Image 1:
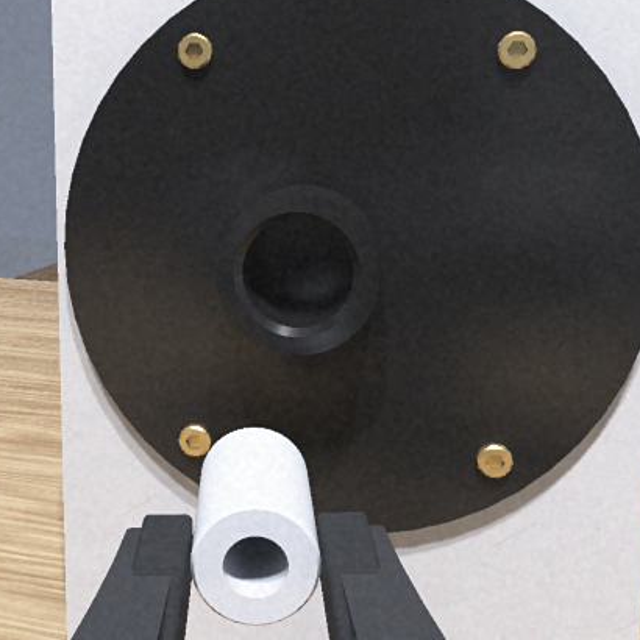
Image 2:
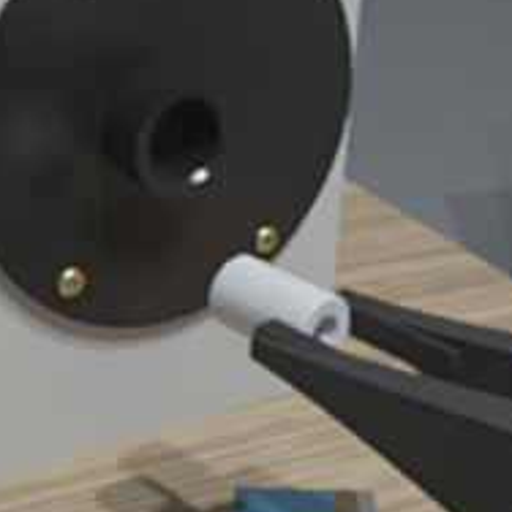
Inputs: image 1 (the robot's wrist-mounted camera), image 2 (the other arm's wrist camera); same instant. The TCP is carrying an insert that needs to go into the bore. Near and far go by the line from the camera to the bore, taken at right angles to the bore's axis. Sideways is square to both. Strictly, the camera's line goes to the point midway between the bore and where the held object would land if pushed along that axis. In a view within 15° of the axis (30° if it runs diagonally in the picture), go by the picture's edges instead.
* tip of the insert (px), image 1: (254, 478)
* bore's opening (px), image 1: (296, 275)
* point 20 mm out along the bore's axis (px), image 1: (283, 300)
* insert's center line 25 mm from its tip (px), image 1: (255, 565)
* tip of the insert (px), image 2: (236, 290)
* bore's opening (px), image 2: (188, 141)
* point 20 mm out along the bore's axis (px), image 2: (241, 168)
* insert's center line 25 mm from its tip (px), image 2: (323, 332)
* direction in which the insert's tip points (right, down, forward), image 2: [-0.74, -0.21, 0.64]
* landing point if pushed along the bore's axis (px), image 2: (170, 248)
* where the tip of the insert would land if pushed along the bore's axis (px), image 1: (275, 418)
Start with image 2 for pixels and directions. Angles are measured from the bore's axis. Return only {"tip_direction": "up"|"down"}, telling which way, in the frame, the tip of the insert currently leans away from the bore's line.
{"tip_direction": "down"}
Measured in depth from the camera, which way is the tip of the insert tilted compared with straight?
Toward the camera
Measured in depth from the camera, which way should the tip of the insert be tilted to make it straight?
Away from the camera
